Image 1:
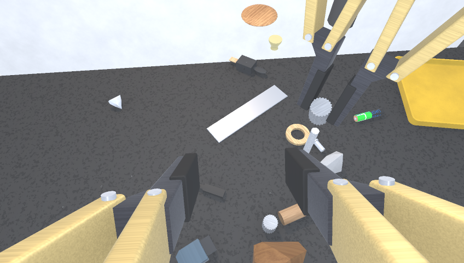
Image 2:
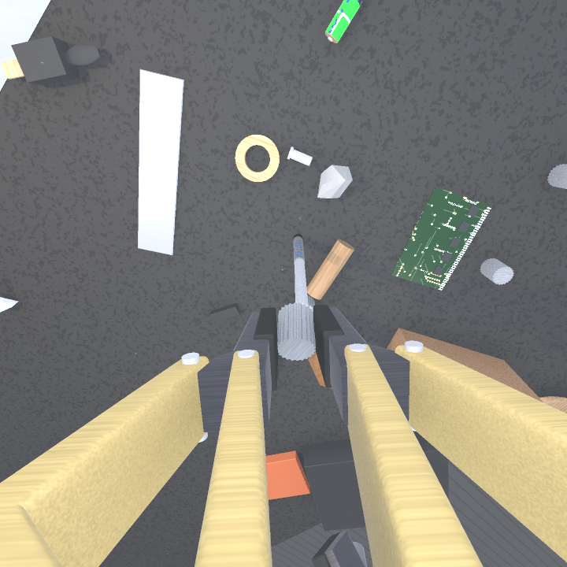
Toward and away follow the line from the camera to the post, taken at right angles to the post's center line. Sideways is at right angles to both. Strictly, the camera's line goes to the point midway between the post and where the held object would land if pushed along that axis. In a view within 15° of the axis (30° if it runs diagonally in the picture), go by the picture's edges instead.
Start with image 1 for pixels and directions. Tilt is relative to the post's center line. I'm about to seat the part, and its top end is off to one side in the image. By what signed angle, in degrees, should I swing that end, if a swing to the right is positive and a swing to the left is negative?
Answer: 4°
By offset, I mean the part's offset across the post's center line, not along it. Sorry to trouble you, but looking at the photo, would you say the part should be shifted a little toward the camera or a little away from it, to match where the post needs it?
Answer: toward
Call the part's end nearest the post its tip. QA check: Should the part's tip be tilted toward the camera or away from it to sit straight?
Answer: The tip should be tilted 17° toward the camera.
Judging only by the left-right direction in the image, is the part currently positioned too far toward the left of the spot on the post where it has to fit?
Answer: Yes
